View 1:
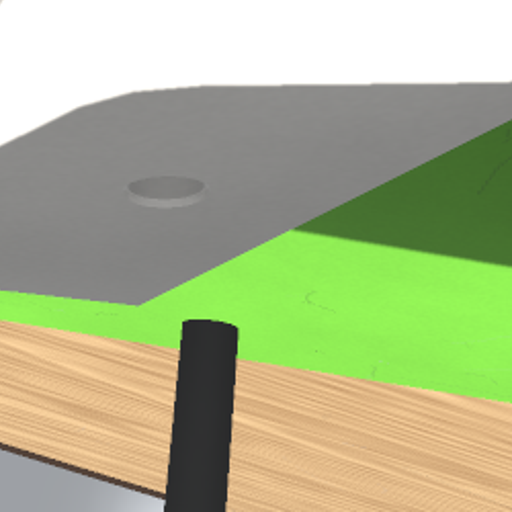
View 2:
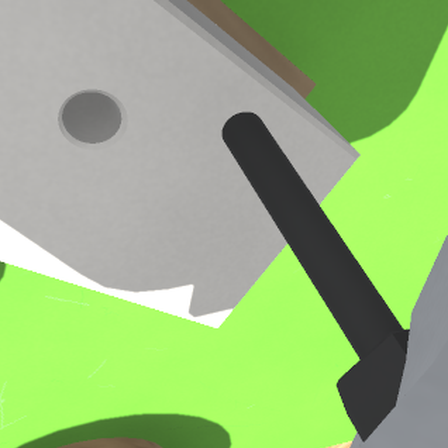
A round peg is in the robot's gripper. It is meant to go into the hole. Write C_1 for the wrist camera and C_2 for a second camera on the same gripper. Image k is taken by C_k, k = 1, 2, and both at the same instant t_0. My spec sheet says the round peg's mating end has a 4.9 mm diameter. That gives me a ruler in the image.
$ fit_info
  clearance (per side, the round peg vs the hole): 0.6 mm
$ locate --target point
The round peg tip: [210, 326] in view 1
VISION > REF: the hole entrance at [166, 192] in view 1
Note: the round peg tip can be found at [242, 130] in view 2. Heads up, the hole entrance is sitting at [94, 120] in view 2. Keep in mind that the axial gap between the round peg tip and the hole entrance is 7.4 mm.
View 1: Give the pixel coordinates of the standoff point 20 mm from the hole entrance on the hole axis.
[173, 473]

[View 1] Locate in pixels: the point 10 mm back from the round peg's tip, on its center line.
[199, 451]

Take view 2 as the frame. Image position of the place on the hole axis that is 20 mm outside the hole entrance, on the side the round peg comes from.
[158, 222]

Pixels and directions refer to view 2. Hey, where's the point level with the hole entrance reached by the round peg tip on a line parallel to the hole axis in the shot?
[217, 100]

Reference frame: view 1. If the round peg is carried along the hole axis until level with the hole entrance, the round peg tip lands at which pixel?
[206, 243]

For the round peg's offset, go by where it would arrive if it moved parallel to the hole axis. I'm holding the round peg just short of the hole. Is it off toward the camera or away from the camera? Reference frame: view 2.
It's off away from the camera.

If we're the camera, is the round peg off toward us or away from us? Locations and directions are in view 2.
away from us

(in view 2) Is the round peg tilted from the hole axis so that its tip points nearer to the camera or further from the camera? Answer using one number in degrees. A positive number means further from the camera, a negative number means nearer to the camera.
-6

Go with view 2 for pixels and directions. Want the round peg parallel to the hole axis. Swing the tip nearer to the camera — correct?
No

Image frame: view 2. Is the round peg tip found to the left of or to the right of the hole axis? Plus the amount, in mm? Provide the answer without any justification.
Right, 12.6 mm

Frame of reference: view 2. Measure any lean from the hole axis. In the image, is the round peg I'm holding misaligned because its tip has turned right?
Yes

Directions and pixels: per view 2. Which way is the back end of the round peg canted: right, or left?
It's canted left.

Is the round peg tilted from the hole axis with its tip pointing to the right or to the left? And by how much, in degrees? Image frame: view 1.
Right, 8 degrees

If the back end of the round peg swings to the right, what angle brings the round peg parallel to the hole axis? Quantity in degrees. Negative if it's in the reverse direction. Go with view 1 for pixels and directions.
8
